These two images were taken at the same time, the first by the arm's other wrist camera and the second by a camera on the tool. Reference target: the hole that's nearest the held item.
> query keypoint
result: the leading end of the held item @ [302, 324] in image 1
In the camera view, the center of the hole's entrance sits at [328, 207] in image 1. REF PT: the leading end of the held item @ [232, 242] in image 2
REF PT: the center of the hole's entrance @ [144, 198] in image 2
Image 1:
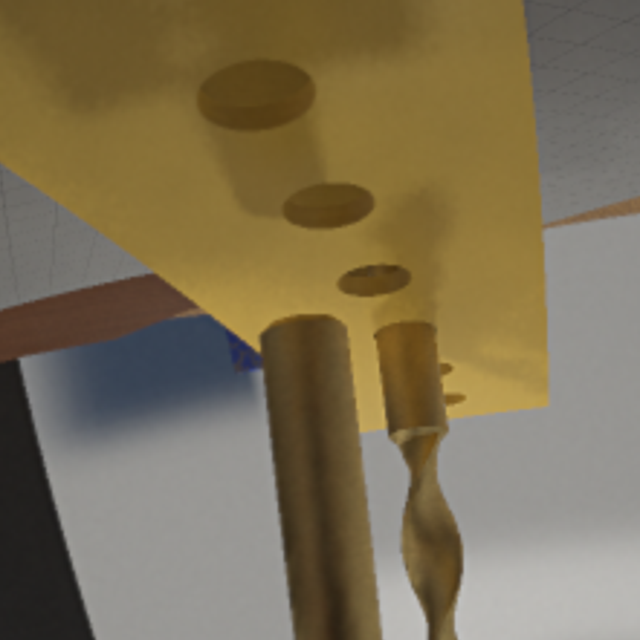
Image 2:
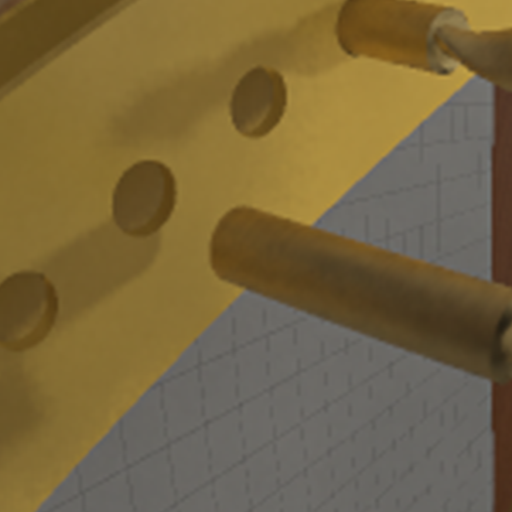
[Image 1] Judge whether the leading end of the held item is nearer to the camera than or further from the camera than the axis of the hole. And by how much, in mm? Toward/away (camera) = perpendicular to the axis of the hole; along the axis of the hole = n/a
further, 4 mm
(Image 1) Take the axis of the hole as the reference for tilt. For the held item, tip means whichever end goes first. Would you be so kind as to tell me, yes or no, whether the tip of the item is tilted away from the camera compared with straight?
No
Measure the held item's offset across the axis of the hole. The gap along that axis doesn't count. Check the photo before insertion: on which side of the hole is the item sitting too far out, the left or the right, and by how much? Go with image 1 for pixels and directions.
The left, 4 mm
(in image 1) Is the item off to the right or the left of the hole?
It's off to the left.
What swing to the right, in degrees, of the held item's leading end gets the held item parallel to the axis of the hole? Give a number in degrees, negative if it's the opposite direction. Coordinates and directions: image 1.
0
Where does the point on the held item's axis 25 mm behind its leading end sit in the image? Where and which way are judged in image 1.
[332, 589]
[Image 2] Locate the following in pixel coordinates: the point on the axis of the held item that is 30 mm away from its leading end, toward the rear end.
[473, 324]
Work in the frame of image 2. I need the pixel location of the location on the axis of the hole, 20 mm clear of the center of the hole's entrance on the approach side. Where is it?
[257, 254]
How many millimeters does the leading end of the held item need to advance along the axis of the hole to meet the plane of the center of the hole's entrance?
11 mm
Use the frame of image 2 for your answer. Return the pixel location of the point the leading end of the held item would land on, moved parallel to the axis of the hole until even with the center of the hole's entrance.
[176, 214]
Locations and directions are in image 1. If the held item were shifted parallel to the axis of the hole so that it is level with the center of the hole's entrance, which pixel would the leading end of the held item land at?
[292, 229]
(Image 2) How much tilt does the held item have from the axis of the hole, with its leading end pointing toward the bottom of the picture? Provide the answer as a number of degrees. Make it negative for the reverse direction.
4
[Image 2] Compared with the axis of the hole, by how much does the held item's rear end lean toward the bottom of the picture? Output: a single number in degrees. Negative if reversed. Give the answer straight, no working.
-4
